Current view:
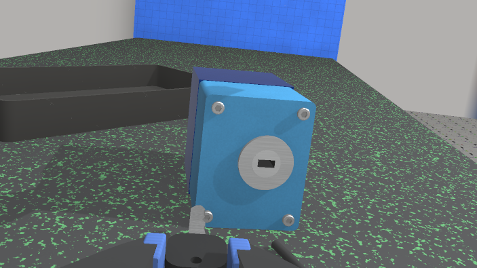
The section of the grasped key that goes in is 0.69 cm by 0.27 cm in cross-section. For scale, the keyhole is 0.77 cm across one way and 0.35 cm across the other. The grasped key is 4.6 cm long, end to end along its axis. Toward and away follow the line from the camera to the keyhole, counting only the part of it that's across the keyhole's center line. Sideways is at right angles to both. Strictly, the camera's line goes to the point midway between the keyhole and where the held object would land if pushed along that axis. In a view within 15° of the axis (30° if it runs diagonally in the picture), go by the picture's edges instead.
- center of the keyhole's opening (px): (266, 163)
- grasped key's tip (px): (199, 208)
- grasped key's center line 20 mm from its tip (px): (197, 232)
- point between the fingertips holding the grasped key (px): (196, 257)
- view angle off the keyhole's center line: 24°
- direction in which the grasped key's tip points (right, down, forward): [0.01, -0.23, 0.97]
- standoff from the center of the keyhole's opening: 5.3 mm
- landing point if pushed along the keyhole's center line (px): (198, 202)
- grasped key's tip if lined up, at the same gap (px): (269, 168)
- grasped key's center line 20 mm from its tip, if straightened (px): (202, 231)

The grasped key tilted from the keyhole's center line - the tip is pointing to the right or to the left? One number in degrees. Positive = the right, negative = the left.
6

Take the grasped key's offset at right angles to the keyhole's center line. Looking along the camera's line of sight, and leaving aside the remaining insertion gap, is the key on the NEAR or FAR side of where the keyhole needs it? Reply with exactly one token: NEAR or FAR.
FAR
